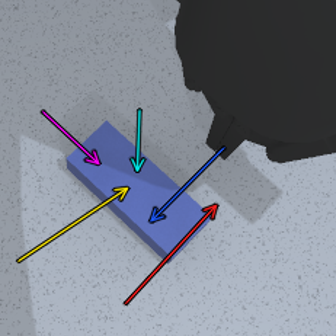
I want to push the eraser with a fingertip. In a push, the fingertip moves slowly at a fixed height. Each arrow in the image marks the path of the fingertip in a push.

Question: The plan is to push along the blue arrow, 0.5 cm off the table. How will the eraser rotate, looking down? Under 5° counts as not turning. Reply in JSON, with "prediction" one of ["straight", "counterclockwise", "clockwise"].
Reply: {"prediction": "clockwise"}
